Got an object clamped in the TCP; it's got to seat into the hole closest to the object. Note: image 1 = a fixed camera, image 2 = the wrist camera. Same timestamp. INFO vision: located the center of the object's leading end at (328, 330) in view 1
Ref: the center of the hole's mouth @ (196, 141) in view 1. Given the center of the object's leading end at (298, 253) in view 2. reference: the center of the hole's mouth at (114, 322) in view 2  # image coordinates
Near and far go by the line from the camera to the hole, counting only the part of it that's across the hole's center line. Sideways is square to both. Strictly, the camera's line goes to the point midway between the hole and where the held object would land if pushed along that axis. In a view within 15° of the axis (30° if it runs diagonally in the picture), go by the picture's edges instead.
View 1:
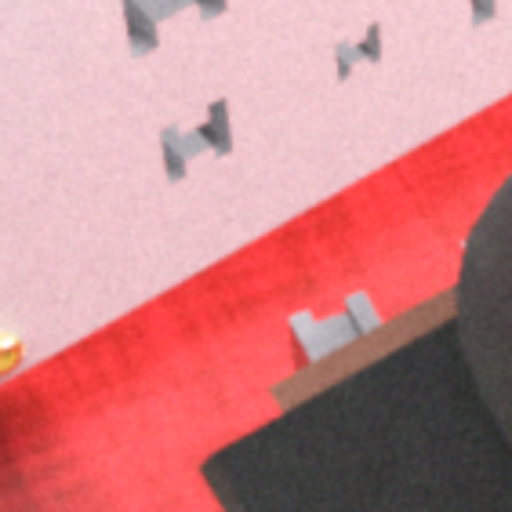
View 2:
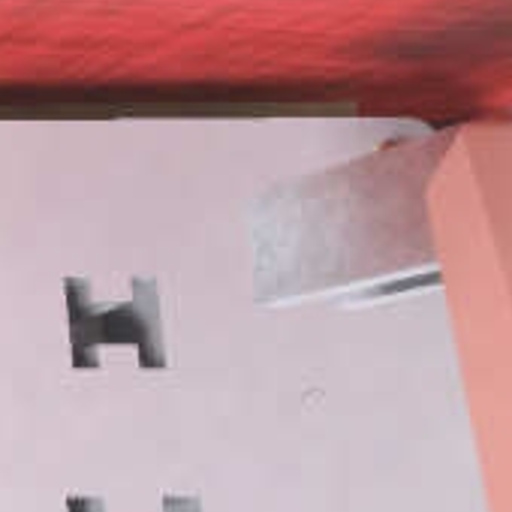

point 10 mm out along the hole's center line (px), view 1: (246, 189)
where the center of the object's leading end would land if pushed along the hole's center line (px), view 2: (158, 308)
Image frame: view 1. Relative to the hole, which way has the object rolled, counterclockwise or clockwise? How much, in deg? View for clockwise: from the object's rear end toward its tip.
0.0°
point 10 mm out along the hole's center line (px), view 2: (149, 308)
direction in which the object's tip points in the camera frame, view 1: [-0.45, -0.72, 0.53]
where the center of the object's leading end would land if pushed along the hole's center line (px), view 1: (166, 167)
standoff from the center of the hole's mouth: 32.2 mm
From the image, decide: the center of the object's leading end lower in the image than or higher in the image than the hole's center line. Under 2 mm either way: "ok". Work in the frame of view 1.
lower
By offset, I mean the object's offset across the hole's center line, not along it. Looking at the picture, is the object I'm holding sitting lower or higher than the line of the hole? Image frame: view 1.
lower
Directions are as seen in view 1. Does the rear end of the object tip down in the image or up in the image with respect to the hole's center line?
down
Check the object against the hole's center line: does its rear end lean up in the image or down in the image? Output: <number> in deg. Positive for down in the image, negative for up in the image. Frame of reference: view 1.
12.6
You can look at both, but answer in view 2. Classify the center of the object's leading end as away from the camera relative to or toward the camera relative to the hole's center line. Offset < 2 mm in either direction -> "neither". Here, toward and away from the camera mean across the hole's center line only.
away
